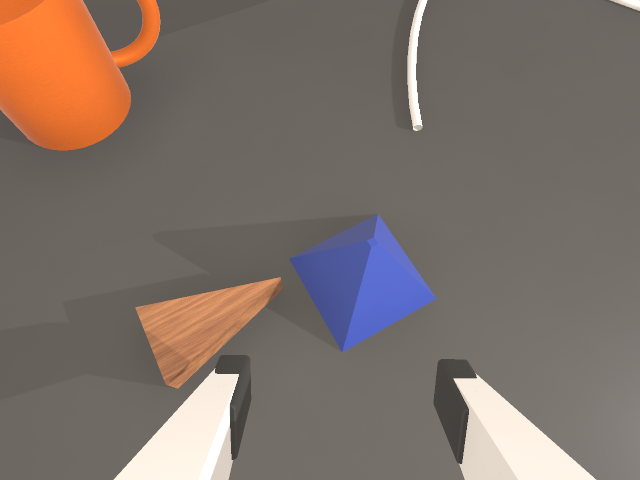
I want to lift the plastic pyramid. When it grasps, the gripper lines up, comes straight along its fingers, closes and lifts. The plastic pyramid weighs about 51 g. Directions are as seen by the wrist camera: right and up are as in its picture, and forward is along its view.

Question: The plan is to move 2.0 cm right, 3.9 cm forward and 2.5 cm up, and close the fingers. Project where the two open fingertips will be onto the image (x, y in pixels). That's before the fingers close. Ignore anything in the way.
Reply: (310, 292) and (456, 295)

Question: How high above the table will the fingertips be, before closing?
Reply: 4.0 cm

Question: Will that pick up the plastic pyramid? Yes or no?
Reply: No

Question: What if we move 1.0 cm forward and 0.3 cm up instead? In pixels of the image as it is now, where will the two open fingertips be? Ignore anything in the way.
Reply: (255, 362) and (427, 365)

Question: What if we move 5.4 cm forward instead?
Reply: (269, 341) and (404, 344)
